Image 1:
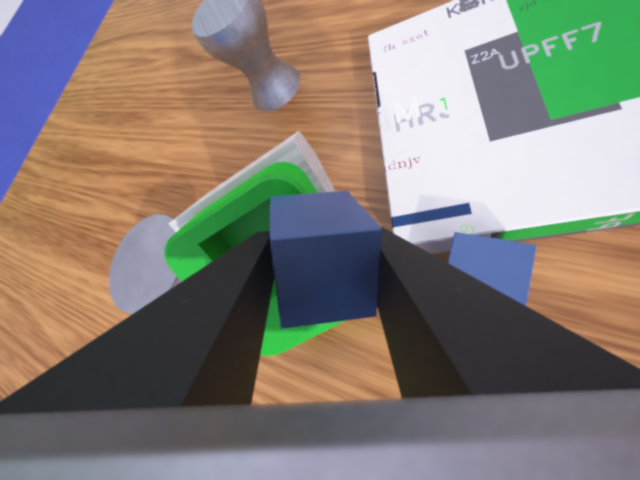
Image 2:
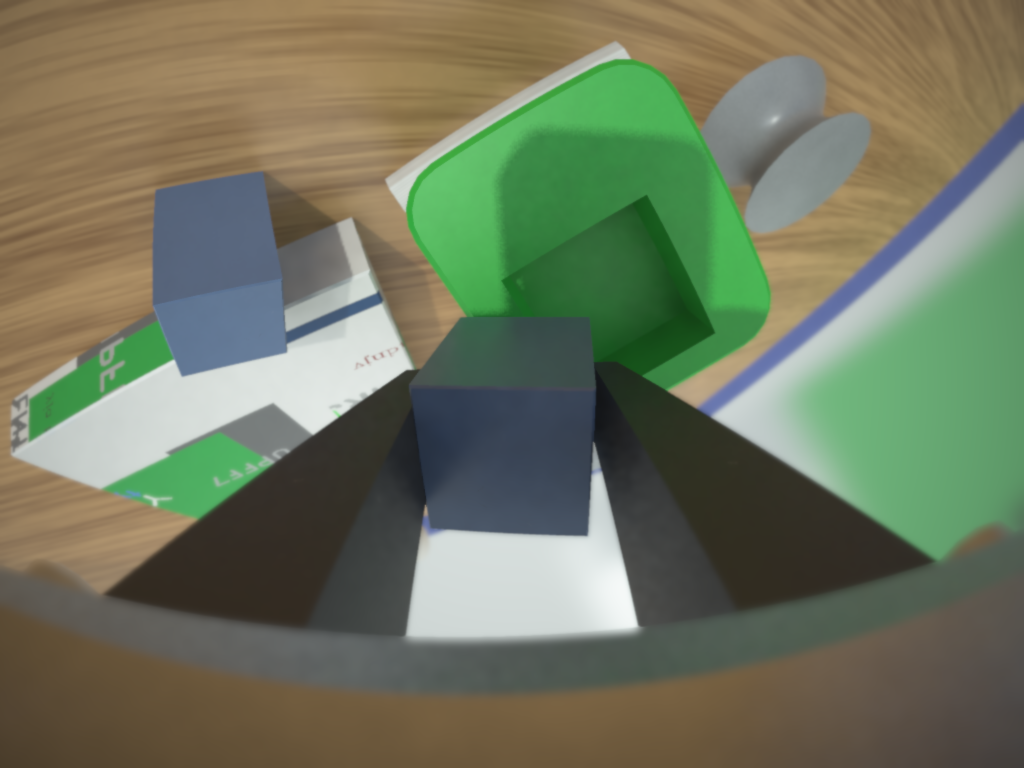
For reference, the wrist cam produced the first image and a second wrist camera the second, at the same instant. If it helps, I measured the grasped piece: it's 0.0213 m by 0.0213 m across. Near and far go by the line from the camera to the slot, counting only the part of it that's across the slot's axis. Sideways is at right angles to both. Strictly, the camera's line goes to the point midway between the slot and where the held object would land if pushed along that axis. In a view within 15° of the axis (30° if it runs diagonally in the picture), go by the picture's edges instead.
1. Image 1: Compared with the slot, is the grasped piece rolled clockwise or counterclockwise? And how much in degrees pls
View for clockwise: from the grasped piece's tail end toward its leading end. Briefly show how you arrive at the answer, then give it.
Across its leading end, its midline runs from (274, 232) to (347, 225)
Matched to the slot, that would run from (280, 248) to (342, 208)
So it's rolled about 30° clockwise
Answer: clockwise, 30°

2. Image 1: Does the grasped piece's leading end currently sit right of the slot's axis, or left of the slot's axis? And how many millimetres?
right, 12.5 mm

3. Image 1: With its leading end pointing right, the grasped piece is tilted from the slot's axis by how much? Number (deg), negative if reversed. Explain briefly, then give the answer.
Leading end at (311, 228)
20 mm back along its center line: (321, 261)
If it were straight, that would be at (310, 261)
The difference has a component of 11.5 px right
At about 4.35 px/mm, that's 11.5 / 4.35 = 2.6 mm
Its tail end leans asin(2.6 / 20) = 7° that way, so its leading end points left
Answer: -7

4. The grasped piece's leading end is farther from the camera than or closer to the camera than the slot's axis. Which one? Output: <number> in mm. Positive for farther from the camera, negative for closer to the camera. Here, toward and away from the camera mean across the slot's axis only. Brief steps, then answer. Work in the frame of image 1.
Image 1: leading end at (311, 228), slot at (262, 256)
Image 2: leading end at (526, 376), slot at (615, 306)
Let g be the gap along the axis, d the offset away from image 1's camera, and s the offset to the right in image 1
s ≈ 12.5 mm
In image 1 it looks -12.0 mm out along the axis: 0.48 g + 0.87 d - 0.12 s = -12.0
In image 2 it looks -0.1 mm out along the axis: 0.33 g - 0.55 d - 0.76 s = -0.1
Solving: g = 4.4 mm, d = -14.5 mm
Answer: -14.5
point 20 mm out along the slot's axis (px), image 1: (250, 292)
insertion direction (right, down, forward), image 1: [-0.02, -0.41, 0.91]
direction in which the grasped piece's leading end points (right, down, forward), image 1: [-0.15, -0.41, 0.90]
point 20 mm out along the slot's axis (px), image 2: (644, 345)
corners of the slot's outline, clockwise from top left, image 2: (501, 280), (646, 194), (715, 333), (583, 409)
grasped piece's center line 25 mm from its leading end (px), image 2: (507, 452)
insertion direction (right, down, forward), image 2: [-0.02, -0.41, 0.91]
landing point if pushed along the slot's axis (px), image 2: (524, 366)
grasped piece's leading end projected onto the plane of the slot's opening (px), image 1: (311, 223)

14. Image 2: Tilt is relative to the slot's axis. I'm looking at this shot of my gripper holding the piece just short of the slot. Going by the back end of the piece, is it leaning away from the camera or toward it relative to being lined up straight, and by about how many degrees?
Toward the camera, 3°

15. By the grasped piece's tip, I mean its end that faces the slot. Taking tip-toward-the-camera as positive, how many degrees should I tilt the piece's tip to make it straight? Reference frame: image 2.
3 degrees
